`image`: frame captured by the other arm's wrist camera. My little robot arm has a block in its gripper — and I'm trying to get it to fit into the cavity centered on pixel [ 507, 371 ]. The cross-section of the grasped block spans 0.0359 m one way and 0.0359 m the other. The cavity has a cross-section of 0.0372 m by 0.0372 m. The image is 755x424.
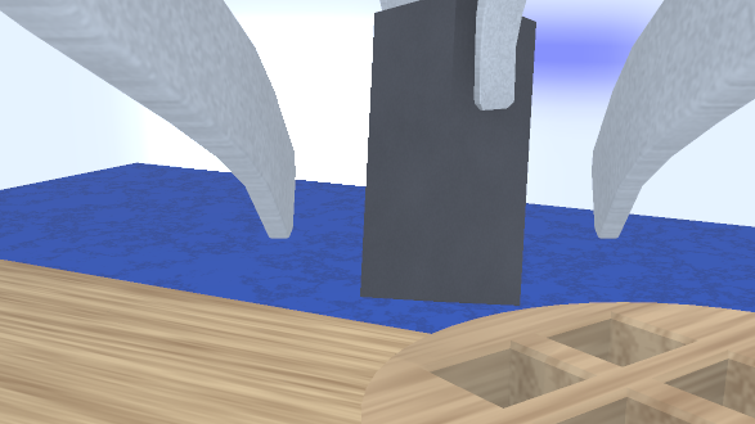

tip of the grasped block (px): (439, 301)
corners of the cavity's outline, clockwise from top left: (426, 367), (510, 343), (589, 375), (503, 404)
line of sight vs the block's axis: 89.6°
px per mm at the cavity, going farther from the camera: 1.2
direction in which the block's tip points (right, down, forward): [-0.05, 1.00, 0.04]
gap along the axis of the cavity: 23.1 mm
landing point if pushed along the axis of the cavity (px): (439, 368)
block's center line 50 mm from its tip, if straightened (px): (441, 142)
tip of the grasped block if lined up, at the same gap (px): (509, 303)
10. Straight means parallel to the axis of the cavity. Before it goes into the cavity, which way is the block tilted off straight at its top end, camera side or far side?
Far side
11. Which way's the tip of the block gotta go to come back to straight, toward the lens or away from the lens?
Away
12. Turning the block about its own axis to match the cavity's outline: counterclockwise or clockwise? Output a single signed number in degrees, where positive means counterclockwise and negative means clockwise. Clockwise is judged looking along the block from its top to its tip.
-5.5
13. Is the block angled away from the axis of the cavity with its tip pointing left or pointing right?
left
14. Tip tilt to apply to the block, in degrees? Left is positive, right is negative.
-1.9°
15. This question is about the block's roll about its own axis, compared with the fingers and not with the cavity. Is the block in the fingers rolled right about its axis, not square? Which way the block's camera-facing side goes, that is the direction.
yes
